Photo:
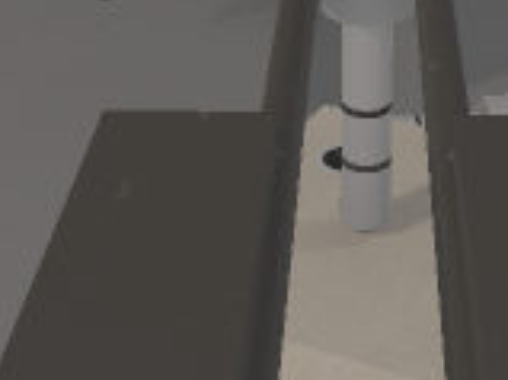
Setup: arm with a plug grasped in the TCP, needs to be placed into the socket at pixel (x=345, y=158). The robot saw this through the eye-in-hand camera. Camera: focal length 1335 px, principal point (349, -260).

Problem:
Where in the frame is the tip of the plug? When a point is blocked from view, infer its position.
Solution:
(365, 222)
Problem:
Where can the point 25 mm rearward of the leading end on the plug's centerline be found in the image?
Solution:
(366, 43)
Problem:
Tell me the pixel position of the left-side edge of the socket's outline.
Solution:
(322, 158)
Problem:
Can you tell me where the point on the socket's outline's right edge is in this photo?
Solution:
(369, 159)
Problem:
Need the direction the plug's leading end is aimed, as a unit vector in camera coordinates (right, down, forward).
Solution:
[0.00, 0.97, 0.24]
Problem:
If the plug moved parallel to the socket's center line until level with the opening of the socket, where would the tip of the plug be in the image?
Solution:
(365, 230)
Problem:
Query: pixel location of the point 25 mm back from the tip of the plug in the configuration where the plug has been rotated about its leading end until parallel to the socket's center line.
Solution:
(367, 41)
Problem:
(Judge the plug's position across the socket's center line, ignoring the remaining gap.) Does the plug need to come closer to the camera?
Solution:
No.
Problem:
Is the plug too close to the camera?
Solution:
Yes.
